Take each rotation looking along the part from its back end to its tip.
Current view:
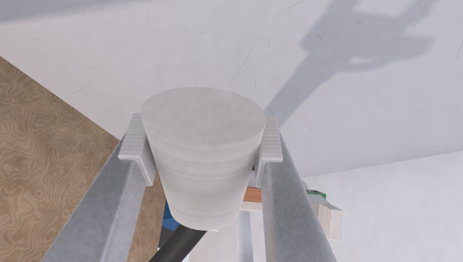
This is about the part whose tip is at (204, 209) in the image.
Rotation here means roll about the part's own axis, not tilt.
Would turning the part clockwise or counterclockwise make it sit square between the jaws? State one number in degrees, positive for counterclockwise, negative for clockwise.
2

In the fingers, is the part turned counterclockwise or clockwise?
Clockwise

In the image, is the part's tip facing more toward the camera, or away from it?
Away
